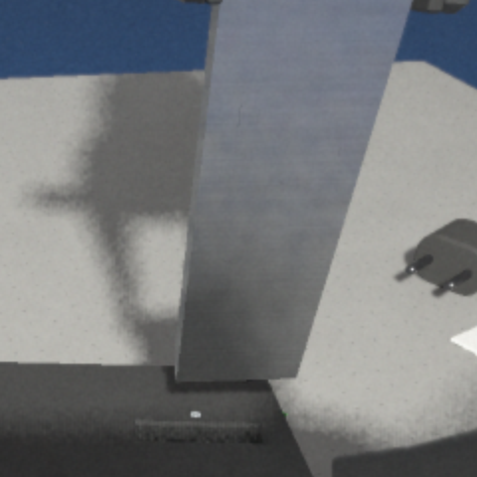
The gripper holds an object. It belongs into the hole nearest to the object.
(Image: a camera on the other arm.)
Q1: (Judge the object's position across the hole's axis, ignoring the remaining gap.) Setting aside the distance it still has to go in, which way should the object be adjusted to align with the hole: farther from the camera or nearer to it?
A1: Nearer
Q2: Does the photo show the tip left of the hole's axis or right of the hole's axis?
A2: Right
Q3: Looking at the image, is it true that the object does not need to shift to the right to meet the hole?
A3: Yes
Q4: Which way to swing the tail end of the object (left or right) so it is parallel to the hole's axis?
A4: Left
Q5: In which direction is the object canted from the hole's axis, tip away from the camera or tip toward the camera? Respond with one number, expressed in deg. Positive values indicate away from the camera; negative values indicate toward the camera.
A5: +31
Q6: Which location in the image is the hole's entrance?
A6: [200, 432]
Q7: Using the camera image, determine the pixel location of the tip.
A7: [234, 368]
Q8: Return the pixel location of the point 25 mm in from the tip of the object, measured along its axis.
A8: [252, 282]
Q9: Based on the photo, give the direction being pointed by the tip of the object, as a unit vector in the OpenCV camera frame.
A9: [0.01, 0.53, 0.85]
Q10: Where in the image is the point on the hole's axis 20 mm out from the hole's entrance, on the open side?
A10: [210, 337]
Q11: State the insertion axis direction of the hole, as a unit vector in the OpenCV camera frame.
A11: [-0.04, 0.89, 0.46]
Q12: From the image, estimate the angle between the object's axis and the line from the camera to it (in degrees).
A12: 36°
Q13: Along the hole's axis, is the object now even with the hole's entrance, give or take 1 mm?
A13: No
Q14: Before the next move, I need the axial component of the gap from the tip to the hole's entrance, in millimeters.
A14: 13.6 mm
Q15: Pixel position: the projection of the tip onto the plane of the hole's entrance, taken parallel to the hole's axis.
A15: [226, 431]
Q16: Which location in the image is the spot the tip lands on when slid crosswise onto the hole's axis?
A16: [206, 369]
